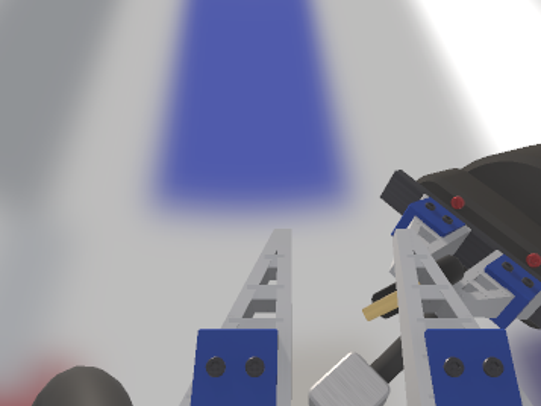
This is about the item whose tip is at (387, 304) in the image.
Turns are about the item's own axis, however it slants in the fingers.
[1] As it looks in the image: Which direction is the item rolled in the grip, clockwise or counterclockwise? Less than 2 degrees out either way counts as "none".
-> Clockwise
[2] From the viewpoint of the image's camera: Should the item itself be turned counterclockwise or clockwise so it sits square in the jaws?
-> Counterclockwise
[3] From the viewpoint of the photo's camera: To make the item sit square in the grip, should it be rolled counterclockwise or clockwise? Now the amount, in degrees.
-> Counterclockwise, 23 degrees
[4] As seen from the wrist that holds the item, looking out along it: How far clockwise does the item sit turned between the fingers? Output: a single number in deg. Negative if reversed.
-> -23
